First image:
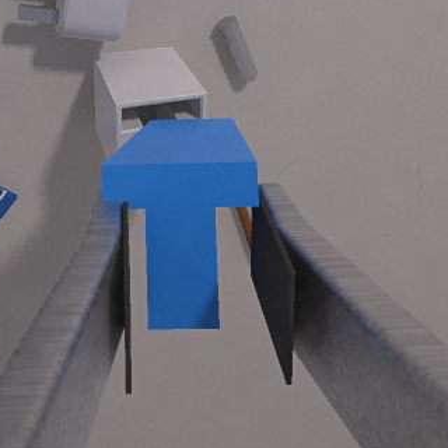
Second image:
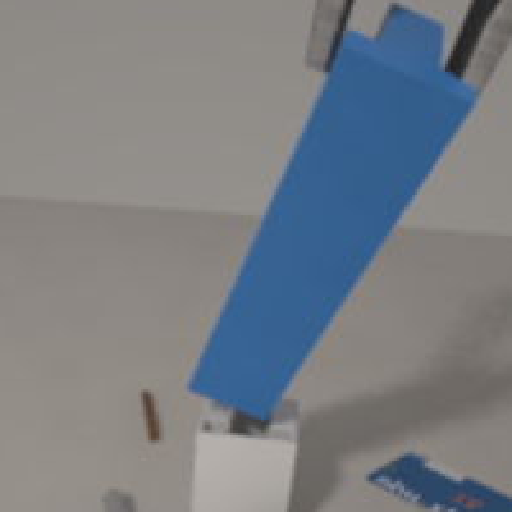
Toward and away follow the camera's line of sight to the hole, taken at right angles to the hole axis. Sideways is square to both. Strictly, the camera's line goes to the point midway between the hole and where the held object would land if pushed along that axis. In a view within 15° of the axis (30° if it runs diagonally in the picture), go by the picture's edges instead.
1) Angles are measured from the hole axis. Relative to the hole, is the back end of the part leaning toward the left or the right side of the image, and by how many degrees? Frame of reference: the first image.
Toward the left side, 5 degrees
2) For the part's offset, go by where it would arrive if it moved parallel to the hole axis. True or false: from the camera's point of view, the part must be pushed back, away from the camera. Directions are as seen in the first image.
False
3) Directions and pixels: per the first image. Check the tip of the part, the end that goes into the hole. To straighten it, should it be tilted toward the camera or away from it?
Toward the camera
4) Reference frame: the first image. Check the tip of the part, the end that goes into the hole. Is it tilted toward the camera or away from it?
Away from it
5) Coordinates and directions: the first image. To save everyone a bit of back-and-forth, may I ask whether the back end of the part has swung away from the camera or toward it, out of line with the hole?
Toward
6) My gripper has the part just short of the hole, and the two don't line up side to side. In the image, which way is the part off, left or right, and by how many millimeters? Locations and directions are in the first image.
Right, 7 mm
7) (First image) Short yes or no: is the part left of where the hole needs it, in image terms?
No
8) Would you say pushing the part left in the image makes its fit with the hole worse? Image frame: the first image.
No
